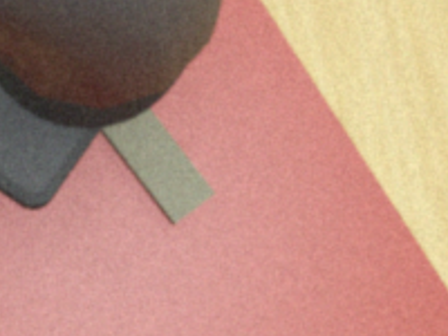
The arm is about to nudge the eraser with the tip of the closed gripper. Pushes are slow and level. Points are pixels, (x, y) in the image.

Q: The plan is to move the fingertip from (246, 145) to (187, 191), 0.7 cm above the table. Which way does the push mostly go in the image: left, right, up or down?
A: left

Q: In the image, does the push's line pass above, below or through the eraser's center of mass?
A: Below it

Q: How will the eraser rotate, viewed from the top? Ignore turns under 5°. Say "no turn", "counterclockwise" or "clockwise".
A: clockwise
